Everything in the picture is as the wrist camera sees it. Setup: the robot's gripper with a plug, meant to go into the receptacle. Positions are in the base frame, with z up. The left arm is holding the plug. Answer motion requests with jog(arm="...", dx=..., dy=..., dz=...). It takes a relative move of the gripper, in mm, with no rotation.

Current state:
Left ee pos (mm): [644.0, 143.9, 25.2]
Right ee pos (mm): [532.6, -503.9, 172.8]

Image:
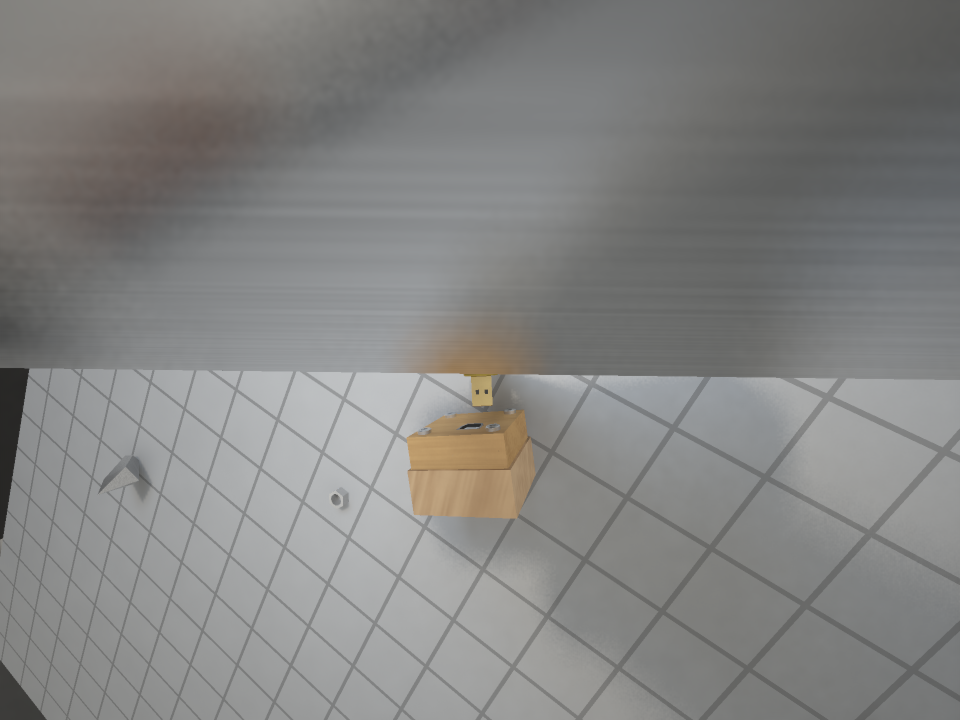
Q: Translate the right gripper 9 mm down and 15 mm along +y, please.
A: jog(arm="right", dx=0.0, dy=15.0, dz=-9.0)
